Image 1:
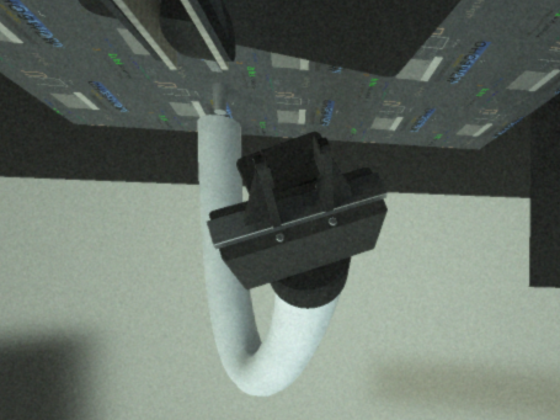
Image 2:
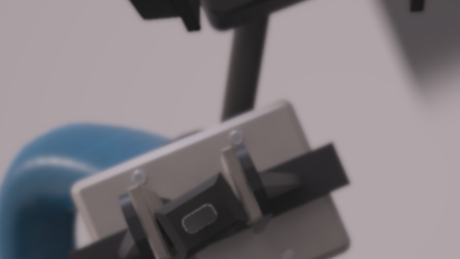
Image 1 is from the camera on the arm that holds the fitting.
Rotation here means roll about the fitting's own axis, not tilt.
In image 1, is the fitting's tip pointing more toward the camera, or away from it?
Away
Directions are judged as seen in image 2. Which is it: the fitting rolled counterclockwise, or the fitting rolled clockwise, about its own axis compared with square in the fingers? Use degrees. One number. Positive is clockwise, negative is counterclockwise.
-9
